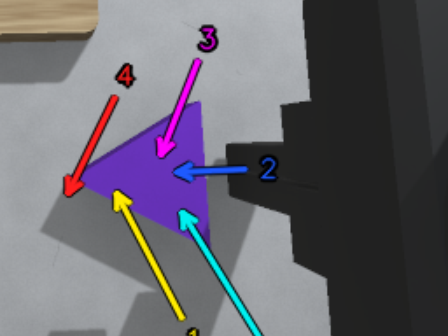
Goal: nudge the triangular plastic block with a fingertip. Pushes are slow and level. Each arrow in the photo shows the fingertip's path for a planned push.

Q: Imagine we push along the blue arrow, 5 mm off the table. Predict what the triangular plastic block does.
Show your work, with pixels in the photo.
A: The push goes from (244, 169) to (176, 172).
In the photo, it goes mostly left.
The center of mass is at (155, 174).
The push's line passes through the center of mass.
Pushing left, through the center of mass, slides it with almost no turn.
Answer: It slides along with almost no turn.
